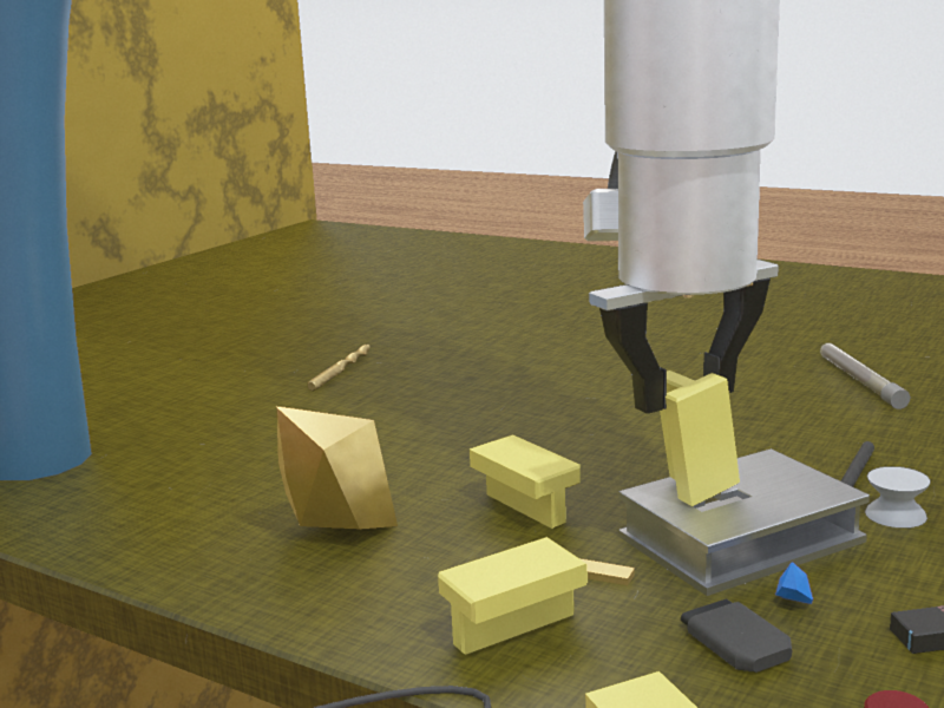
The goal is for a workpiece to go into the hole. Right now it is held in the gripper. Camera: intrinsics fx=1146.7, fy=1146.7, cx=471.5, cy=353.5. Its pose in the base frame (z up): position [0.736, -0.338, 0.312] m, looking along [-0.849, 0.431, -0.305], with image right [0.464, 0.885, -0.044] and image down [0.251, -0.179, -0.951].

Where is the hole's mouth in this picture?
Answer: (707, 492)
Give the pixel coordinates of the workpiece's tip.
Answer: (696, 485)
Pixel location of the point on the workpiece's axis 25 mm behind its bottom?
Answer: (690, 441)
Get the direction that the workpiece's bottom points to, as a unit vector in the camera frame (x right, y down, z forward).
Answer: [0.20, 0.91, 0.37]
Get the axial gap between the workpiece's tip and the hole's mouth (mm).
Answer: 2.4 mm
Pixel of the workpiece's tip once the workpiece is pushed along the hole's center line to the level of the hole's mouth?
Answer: (696, 490)
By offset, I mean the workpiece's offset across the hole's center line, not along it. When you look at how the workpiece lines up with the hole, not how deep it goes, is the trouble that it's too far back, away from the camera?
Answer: Yes
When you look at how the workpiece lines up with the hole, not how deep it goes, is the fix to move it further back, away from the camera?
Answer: No
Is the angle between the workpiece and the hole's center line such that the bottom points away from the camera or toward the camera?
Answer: away
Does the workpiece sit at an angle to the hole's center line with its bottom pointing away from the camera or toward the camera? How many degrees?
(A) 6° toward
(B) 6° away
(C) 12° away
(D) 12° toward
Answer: B
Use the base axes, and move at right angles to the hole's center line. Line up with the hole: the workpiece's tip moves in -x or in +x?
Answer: +x
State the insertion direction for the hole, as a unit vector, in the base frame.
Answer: [0.00, 0.00, -1.00]
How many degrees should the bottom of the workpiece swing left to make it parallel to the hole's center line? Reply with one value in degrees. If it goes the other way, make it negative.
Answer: 8
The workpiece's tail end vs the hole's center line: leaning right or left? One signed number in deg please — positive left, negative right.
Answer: 8
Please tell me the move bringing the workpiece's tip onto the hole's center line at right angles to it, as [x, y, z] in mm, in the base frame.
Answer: [5.0, 2.5, 0.0]
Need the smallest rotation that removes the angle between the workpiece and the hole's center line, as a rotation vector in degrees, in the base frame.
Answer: [-10, 0, 0]
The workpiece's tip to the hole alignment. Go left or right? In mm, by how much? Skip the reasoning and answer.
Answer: right, 5.1 mm
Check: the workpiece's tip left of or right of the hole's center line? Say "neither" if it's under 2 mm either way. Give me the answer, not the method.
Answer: left
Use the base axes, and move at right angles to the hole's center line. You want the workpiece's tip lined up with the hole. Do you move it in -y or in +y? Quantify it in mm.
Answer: +y, 2.5 mm
